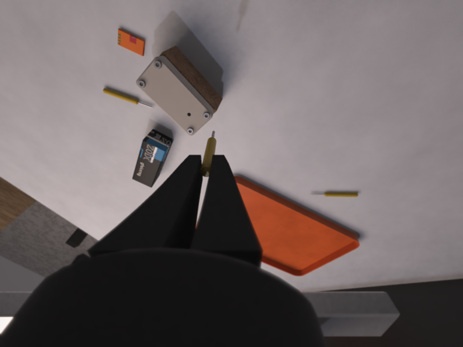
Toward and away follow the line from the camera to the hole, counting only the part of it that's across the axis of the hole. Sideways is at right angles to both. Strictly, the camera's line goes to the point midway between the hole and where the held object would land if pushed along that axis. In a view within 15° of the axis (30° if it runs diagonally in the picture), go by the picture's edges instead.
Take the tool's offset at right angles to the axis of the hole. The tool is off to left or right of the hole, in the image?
Right
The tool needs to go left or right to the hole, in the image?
Left
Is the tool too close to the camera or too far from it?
Too close
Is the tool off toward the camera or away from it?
toward
